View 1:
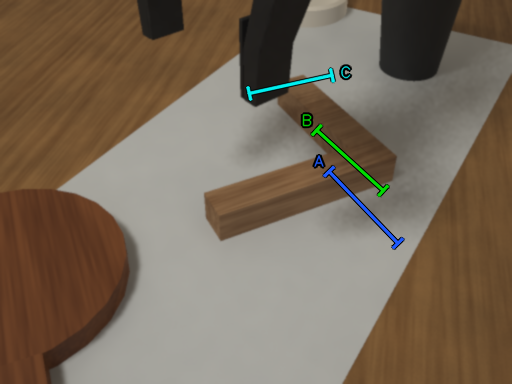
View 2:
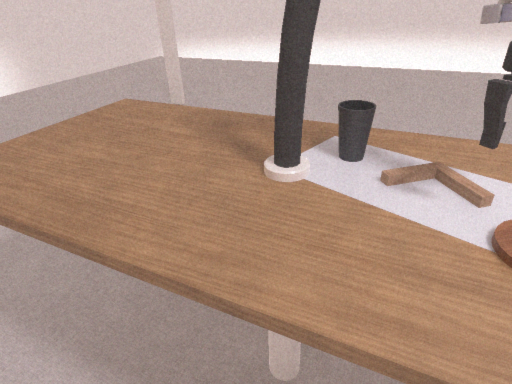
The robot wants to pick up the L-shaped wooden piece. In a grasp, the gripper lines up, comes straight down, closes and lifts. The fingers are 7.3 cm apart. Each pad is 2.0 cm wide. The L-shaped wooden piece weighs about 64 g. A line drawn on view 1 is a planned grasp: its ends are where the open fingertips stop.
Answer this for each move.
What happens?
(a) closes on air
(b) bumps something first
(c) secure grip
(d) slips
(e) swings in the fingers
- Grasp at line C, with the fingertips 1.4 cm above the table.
c
